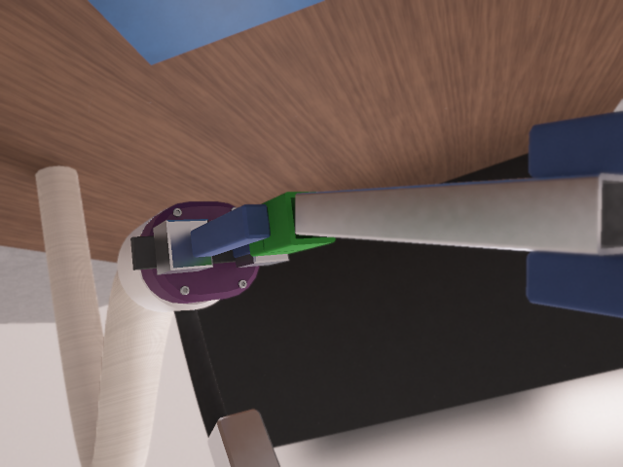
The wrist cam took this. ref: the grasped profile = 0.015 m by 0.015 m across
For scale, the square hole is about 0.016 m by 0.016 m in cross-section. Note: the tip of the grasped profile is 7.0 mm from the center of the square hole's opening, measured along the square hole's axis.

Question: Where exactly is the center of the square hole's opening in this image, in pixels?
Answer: (310, 217)
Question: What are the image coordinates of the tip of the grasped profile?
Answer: (312, 213)
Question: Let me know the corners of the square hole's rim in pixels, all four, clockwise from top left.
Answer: (290, 197), (325, 197), (330, 237), (295, 239)
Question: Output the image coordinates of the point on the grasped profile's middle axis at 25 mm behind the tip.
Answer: (355, 214)
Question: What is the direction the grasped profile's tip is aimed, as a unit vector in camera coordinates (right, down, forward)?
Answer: [-0.55, -0.03, 0.83]
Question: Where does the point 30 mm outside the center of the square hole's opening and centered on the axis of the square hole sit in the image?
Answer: (359, 200)
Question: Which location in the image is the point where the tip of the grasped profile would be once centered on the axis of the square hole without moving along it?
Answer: (321, 214)
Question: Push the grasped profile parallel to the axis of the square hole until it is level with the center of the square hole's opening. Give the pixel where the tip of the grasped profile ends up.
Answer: (302, 217)
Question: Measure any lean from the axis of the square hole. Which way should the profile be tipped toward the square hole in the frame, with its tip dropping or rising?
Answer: dropping
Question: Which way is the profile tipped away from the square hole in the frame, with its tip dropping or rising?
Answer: rising
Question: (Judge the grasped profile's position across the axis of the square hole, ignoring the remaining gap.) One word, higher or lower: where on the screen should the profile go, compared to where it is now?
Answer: lower
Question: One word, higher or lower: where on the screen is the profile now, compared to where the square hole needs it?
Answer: higher
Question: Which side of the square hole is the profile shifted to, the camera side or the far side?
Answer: The camera side, 3.6 mm.
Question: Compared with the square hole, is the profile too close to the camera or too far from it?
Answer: Too close
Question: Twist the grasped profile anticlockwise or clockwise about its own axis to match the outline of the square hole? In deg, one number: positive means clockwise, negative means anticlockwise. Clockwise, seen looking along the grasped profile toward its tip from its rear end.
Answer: -1
